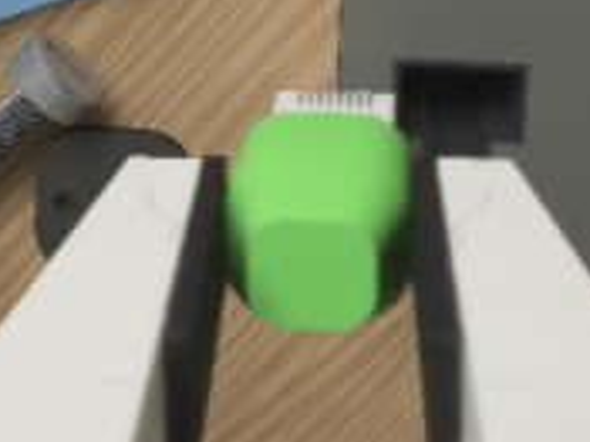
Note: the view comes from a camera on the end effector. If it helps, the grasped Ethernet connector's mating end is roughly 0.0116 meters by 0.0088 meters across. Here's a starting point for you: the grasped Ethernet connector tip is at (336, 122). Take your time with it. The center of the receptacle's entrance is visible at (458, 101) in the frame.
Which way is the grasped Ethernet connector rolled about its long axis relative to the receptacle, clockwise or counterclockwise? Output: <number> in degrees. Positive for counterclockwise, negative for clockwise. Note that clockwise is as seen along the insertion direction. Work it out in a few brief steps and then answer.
Across its tip, its midline runs from (279, 121) to (393, 124)
Matched to the receptacle, that would run from (279, 119) to (393, 126)
So it's rolled about 2° counterclockwise
=> 2
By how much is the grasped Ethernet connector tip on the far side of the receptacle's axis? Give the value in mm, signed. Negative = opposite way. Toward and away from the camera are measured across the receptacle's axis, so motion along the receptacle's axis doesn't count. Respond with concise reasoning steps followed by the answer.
Tip at (336, 122), receptacle at (458, 101)
Gap along the axis ≈ 1.8 mm
Pushed straight in, it lands at (336, 116)
Its miss has a component of 10.4 px away from the camera
Scale that way ≈ 9.26 px/mm
Offset = 10.4 / 9.26 = 1.1 mm
=> 1.1
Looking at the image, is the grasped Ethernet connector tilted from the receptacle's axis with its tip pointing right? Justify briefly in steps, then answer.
Tip at (336, 122)
30 mm back along its center line: (314, 258)
If it were straight, that would be at (328, 259)
The difference has a component of 13.8 px left
At about 12.19 px/mm, that's 13.8 / 12.19 = 1.1 mm
Its tail end leans asin(1.1 / 30) = 2° that way, so its tip points right
=> Yes
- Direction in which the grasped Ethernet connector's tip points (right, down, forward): [0.09, -0.21, 0.97]
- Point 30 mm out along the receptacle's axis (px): (479, 231)
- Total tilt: 2°
